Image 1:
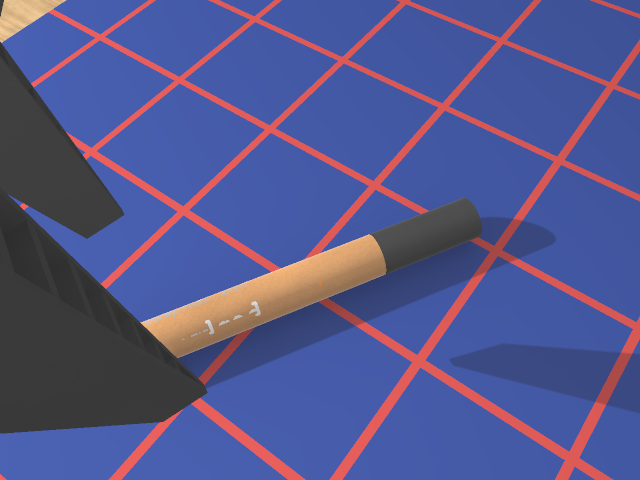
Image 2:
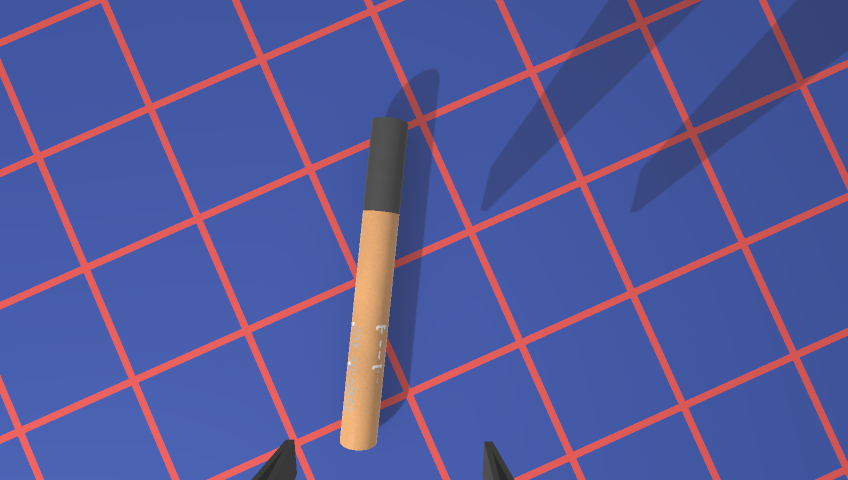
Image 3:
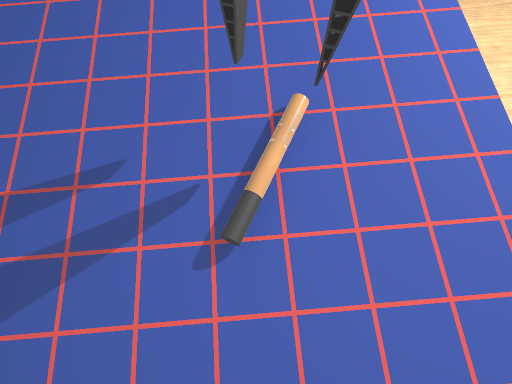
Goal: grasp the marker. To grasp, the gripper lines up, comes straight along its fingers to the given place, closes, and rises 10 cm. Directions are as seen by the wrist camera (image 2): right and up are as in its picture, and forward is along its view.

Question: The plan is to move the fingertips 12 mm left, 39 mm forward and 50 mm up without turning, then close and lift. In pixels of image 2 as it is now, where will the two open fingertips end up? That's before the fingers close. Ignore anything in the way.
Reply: (295, 285) and (439, 286)

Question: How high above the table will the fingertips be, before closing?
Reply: 20 mm

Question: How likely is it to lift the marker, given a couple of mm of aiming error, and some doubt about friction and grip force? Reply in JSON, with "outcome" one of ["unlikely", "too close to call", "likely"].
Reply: {"outcome": "unlikely"}
